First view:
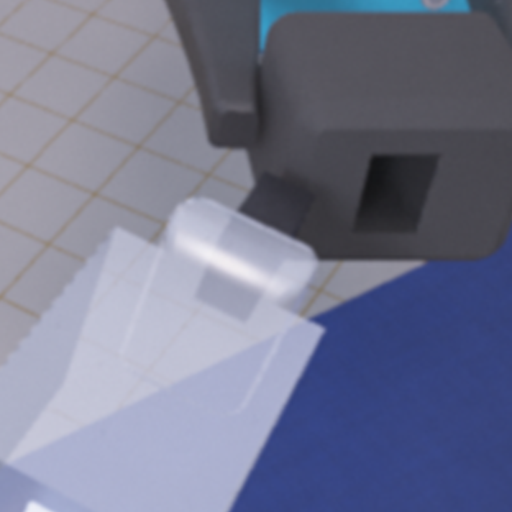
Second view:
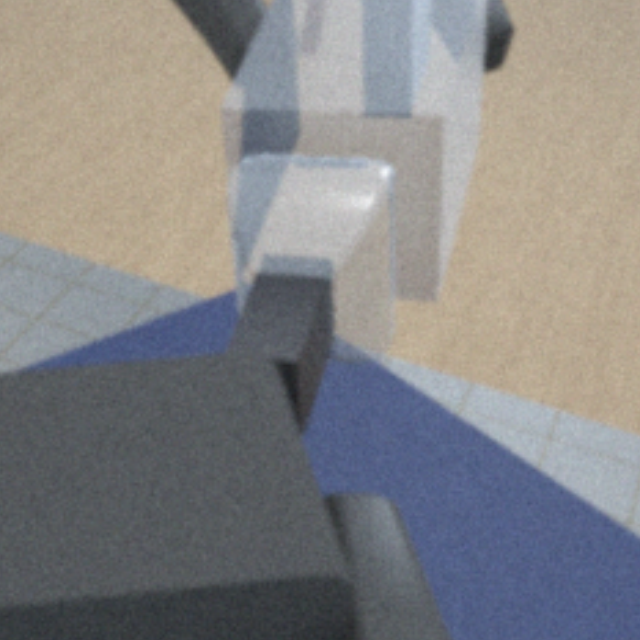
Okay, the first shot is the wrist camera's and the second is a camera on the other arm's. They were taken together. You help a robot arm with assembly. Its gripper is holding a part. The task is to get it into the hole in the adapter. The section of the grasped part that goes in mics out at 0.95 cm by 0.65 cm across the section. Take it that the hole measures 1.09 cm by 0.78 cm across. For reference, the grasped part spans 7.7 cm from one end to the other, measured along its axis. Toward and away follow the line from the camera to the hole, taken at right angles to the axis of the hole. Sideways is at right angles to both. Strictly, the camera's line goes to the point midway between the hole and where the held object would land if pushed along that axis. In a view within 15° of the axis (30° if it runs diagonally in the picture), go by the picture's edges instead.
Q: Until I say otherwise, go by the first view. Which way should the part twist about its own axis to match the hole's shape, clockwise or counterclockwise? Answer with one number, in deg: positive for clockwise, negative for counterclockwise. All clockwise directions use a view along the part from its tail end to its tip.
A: -11

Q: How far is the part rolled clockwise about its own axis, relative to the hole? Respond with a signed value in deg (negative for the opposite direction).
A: +11

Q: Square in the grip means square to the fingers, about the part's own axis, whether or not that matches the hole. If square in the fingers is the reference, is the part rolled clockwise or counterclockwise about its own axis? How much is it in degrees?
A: 11° clockwise
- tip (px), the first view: (276, 213)
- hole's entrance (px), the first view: (394, 196)
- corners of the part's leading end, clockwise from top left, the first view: (266, 170), (315, 194), (286, 253), (239, 231)
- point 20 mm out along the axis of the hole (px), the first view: (437, 302)
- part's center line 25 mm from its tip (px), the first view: (196, 336)
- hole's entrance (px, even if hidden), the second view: (112, 434)
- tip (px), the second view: (264, 396)
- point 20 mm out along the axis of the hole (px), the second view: (79, 281)
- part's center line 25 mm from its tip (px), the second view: (324, 230)
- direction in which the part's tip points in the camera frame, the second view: [-0.36, 0.68, -0.64]
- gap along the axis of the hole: 3.1 mm
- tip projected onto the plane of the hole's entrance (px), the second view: (273, 421)
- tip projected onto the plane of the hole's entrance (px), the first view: (272, 198)
